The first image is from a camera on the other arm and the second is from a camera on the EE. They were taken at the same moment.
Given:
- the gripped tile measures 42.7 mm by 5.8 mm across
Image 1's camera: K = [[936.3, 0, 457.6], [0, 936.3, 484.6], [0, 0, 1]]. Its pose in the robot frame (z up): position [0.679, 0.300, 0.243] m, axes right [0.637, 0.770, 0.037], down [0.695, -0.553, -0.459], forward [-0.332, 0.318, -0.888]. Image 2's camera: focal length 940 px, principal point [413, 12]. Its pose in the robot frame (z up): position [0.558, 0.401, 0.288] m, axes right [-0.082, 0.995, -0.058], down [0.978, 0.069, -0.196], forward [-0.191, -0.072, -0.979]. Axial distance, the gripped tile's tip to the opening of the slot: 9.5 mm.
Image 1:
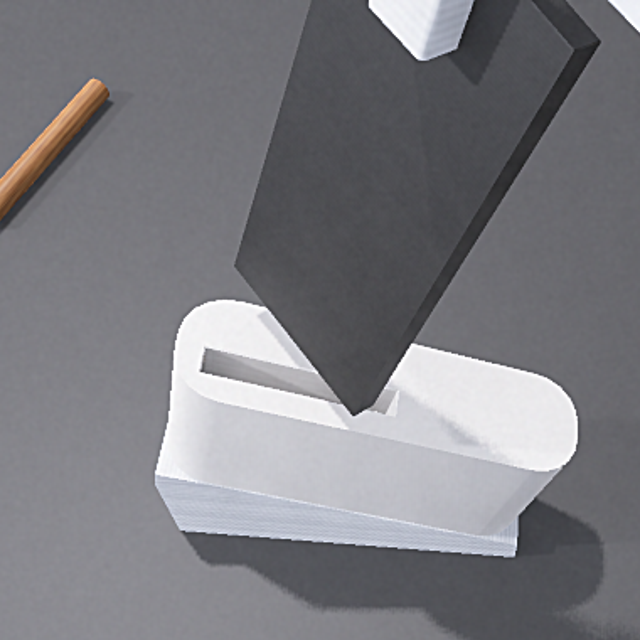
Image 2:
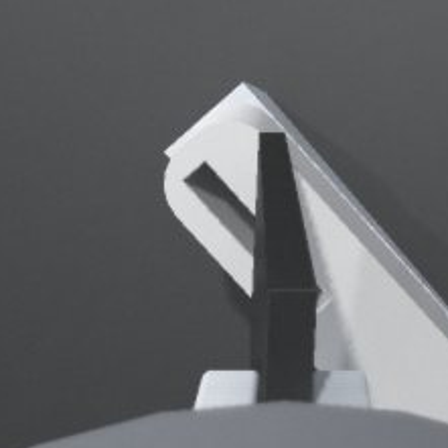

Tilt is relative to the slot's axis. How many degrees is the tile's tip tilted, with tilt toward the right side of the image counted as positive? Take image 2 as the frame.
-3°
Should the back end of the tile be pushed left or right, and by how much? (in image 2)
Left, 3°
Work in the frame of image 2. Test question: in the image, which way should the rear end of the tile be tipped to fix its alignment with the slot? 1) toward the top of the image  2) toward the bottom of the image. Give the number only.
1
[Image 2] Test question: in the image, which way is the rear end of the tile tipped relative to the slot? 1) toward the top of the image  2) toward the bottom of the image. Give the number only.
2
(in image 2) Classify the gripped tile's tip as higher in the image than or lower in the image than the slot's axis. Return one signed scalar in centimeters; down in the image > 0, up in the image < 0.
-0.51
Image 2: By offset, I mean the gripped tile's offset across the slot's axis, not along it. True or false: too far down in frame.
False
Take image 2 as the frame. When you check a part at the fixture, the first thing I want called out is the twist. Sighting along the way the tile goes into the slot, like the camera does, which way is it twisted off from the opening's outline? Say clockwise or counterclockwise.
clockwise
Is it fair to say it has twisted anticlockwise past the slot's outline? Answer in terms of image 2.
No
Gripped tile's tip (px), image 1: [303, 336]
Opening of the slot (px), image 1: [302, 381]
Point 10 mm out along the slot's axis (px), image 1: [309, 357]
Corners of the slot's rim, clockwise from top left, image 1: [206, 346], [397, 390], [394, 415], [200, 371]
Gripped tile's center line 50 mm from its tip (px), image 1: [371, 180]
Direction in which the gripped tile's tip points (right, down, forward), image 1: [-0.37, 0.41, 0.83]
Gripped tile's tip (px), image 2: [267, 227]
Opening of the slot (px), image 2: [257, 240]
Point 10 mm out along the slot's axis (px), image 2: [255, 251]
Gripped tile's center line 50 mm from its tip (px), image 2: [273, 312]
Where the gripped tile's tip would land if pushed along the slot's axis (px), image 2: [269, 218]
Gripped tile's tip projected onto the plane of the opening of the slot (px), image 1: [296, 359]
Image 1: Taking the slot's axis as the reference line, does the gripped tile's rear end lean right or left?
Right
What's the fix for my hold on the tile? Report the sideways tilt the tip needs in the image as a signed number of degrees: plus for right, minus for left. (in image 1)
4°
